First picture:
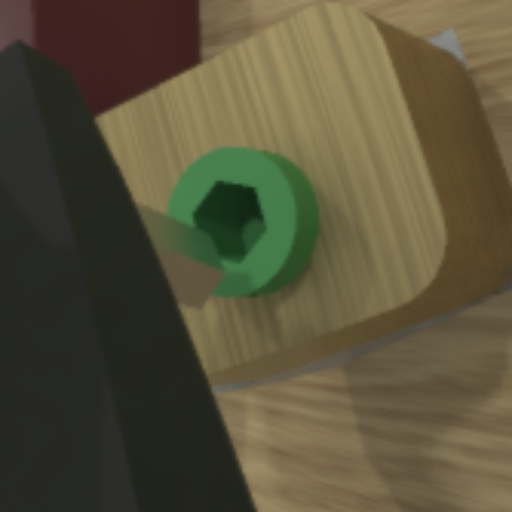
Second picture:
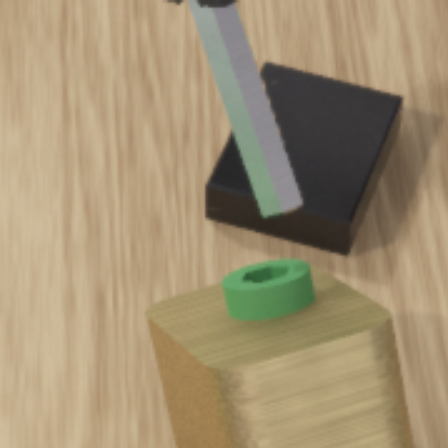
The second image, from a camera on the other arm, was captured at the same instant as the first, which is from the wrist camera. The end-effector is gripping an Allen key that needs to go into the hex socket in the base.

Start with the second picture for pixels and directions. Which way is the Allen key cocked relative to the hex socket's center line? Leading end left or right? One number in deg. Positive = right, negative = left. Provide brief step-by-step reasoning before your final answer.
Leading end at (284, 210)
30 mm back along its center line: (221, 28)
If it were straight, that would be at (248, 23)
The difference has a component of 27.4 px left
At about 6.42 px/mm, that's 27.4 / 6.42 = 4.3 mm
Its tail end leans asin(4.3 / 30) = 8° that way, so its leading end points right
=> 8

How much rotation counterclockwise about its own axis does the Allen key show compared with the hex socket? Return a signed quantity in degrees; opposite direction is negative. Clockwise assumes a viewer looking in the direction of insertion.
10

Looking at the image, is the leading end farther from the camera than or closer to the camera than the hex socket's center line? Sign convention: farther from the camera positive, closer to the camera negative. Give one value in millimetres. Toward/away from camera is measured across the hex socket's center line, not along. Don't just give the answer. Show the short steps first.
The second picture: leading end at (284, 210), hex socket at (265, 274)
The first picture: leading end at (188, 272), hex socket at (228, 221)
Let g be the gap along the axis, d the offset away from the second picture's camera, and s the offset to the right in the second picture
s ≈ 5.0 mm
In the second picture it looks 9.3 mm out along the axis: 0.96 g + 0.28 d = 9.3
In the first picture it looks 3.2 mm out along the axis: 0.49 g - 0.87 d - 0.11 s = 3.2
Solving: g = 9.4 mm, d = 1.0 mm
=> 1.0

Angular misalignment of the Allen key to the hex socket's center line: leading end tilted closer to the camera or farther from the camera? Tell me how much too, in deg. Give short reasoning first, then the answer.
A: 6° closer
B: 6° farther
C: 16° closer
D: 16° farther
If it were straight, the Allen key would be seen about 75° from end-on
It's seen about 81° from end-on
Its tail end leans 81 - 75 = 6° farther from the camera, so its leading end points closer to the camera
=> A

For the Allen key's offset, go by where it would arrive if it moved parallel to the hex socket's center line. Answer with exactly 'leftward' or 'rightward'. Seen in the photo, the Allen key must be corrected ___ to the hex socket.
leftward
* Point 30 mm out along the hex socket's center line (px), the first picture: (40, 205)
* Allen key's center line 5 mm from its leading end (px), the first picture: (164, 263)
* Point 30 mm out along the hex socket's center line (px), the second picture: (229, 91)
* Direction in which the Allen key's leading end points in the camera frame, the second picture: [0.32, 0.88, 0.34]
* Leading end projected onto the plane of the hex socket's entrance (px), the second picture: (294, 266)
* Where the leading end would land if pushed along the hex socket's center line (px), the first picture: (238, 272)
